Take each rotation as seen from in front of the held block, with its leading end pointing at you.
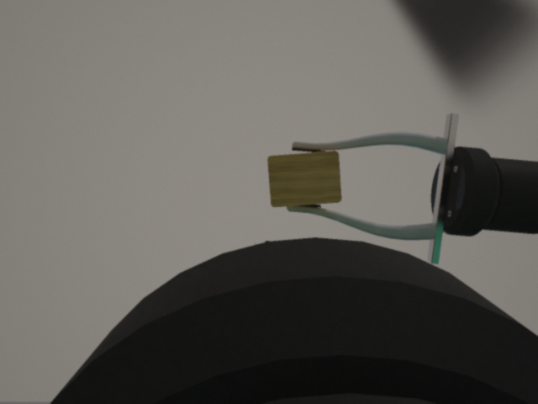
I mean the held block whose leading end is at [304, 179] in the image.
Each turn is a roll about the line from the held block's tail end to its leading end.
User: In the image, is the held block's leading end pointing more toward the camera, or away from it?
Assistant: Toward
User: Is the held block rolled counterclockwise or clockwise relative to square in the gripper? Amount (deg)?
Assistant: Counterclockwise, 9.3°
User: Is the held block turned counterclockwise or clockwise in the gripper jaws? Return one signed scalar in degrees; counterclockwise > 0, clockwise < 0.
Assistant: 9.3
